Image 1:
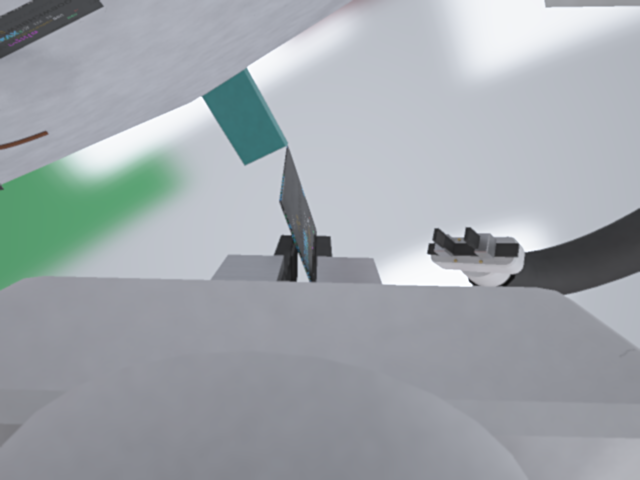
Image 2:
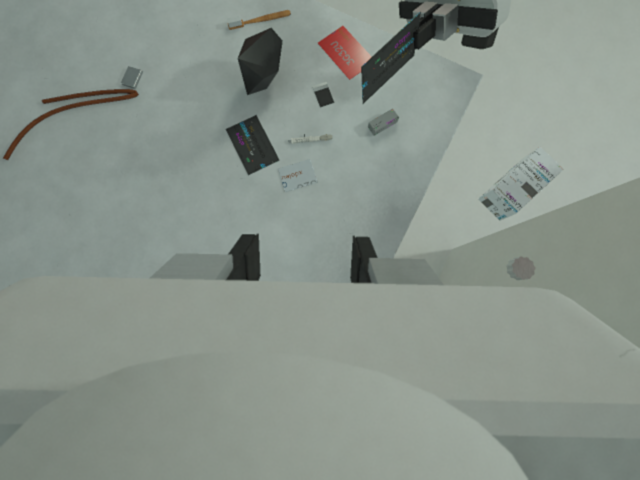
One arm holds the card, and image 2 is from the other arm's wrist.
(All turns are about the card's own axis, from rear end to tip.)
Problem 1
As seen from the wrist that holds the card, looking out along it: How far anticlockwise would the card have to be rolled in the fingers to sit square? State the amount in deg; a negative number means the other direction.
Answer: -17.7

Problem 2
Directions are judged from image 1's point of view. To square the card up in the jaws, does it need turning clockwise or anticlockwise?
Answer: Clockwise

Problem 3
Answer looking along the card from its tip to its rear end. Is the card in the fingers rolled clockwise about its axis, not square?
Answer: Yes

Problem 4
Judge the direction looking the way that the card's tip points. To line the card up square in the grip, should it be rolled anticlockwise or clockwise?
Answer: Clockwise
